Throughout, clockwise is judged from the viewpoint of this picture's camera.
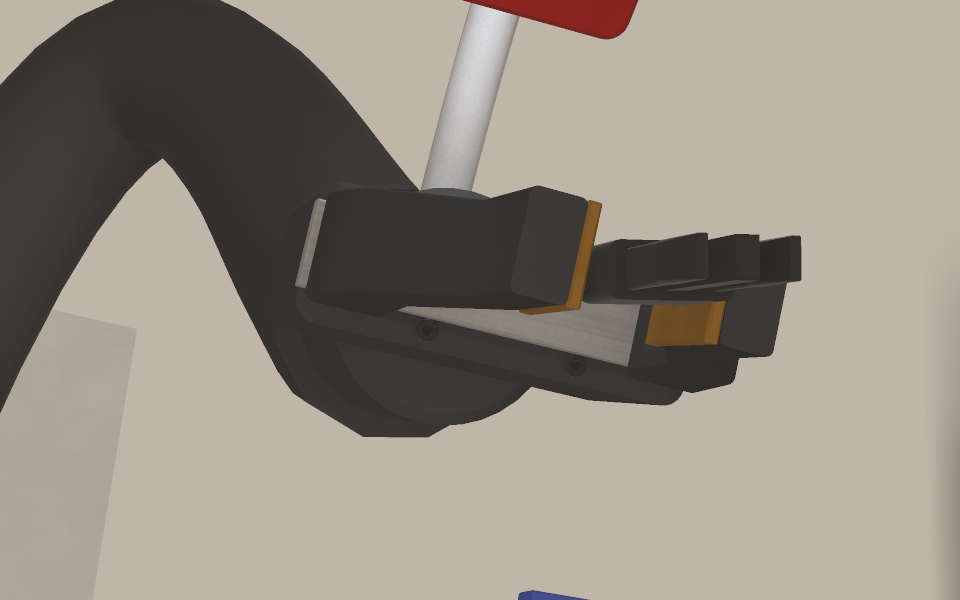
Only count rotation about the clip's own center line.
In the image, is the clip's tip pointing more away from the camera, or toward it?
toward
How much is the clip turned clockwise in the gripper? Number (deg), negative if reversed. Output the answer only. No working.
-13
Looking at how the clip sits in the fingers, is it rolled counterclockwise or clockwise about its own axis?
counterclockwise
